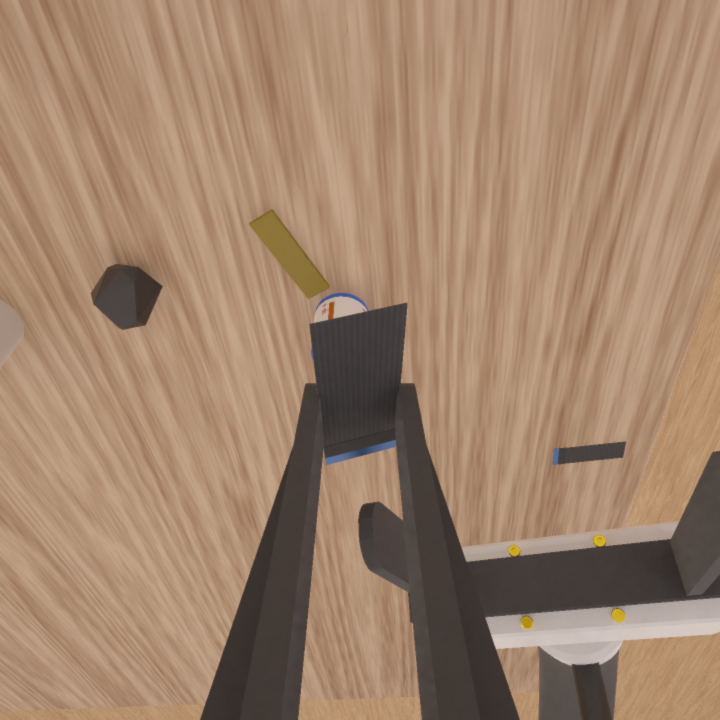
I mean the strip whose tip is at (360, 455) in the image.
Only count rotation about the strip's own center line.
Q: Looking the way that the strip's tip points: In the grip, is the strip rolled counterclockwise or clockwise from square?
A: Counterclockwise
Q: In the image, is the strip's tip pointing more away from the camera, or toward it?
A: Away
